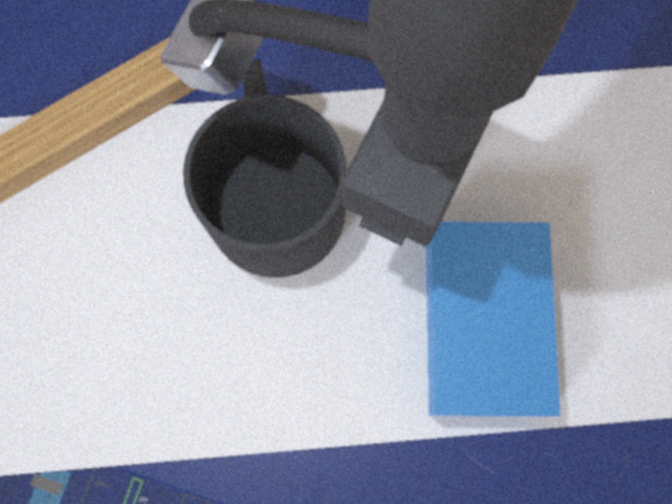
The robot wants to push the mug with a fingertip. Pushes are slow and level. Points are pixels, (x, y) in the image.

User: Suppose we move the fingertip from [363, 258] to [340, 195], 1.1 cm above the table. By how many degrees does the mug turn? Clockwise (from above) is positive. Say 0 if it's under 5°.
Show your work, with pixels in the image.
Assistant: In the image, it goes mostly up.
The center of mass is at [271, 186]. Projected to the push's height, it's at [274, 196].
The push's line passes right of the center of mass.
Pushing up, right of the center of mass, turns it counterclockwise.
Answer: -17
